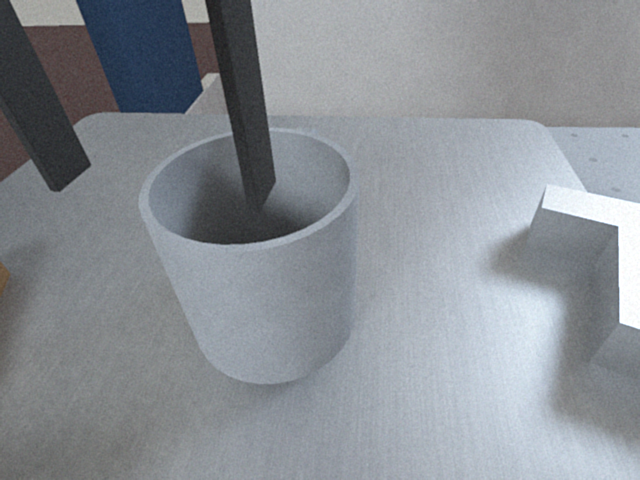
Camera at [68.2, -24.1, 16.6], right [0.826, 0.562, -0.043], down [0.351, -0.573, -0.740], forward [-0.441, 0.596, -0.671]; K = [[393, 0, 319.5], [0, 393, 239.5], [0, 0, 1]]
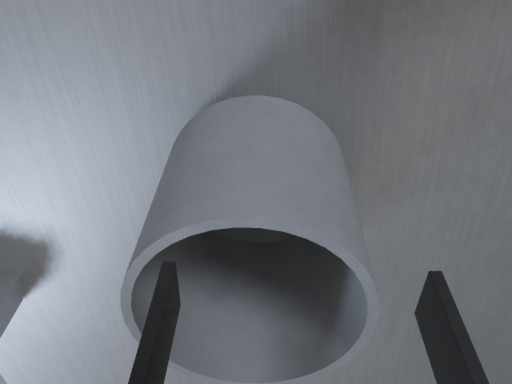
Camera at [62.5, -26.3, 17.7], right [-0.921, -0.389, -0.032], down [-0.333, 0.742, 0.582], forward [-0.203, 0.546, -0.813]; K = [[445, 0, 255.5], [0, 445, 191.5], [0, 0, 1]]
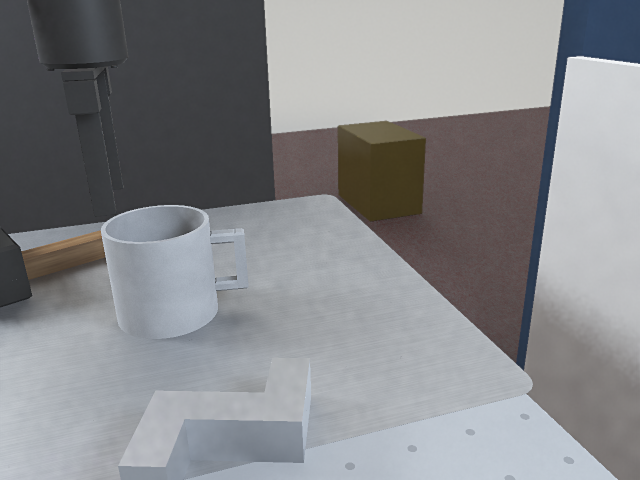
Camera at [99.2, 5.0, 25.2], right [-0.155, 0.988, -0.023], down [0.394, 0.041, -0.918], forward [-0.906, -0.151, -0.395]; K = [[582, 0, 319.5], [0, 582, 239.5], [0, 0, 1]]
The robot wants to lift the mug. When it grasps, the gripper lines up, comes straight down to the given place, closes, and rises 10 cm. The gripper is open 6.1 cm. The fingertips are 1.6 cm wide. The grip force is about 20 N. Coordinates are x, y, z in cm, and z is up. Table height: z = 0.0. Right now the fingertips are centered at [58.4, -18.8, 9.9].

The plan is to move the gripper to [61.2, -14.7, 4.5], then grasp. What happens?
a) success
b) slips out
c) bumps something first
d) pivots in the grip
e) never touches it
a

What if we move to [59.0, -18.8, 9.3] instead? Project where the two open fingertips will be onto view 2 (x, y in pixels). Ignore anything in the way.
[162, 259] and [396, 267]

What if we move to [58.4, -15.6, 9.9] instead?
[147, 349] and [356, 357]
